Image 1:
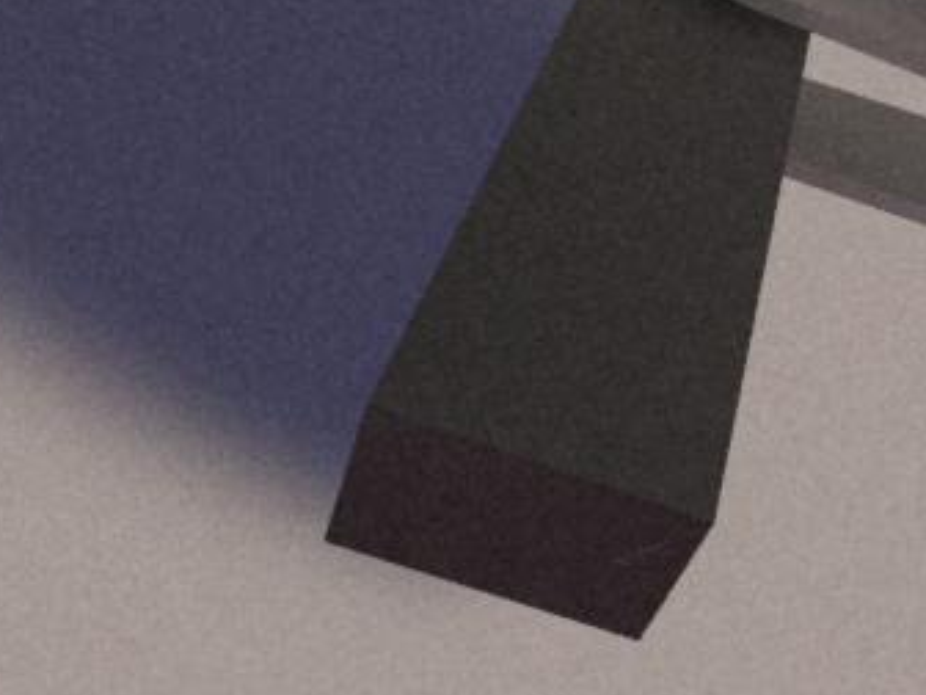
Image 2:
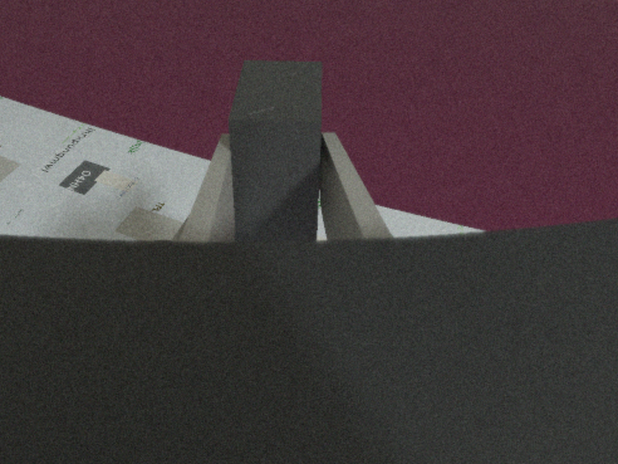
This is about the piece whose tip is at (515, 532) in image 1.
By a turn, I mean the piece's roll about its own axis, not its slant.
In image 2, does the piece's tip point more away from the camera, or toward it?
Away

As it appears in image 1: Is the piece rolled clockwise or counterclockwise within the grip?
Counterclockwise

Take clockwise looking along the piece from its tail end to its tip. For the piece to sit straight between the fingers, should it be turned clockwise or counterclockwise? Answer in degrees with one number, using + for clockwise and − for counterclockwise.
-5
